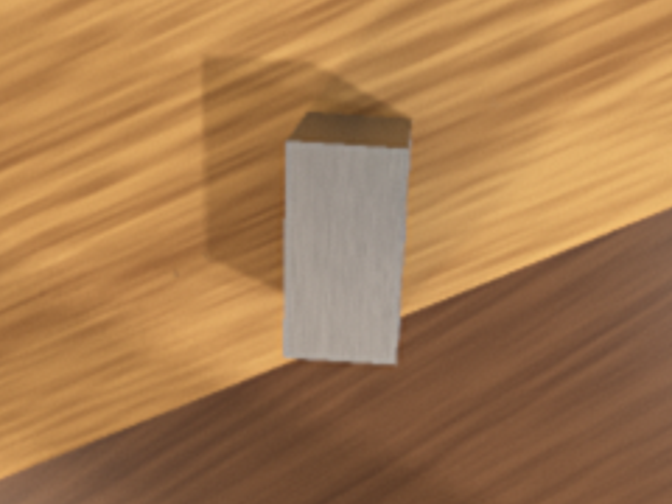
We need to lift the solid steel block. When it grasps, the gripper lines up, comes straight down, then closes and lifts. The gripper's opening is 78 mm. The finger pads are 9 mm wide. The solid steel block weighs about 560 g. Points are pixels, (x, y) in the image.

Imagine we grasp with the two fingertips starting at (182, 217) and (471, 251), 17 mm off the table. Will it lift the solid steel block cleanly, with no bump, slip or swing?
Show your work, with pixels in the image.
Way in: clear.
The fingers overlap it by 29 mm from their tips.
Width at the pads: 28 mm
Once gripped, the pads press on it head-on.
Weight: about 560 g
Center of mass: (350, 233), 2 mm horizontally from the middle of where it's gripped
The pads can hold that.
Answer: Yes.
